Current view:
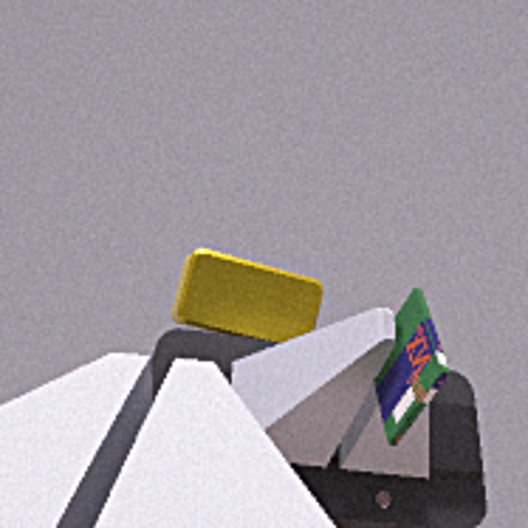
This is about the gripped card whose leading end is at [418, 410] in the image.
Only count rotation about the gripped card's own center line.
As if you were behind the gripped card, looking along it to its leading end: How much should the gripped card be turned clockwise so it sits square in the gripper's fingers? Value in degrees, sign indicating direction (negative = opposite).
10.1

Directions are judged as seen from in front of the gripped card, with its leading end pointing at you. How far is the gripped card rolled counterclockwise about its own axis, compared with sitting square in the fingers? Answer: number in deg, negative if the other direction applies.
-10.1

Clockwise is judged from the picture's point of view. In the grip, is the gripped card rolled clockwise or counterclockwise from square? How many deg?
10.1 degrees clockwise

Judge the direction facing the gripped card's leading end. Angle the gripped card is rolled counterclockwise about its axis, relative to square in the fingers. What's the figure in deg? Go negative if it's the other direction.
-10.1
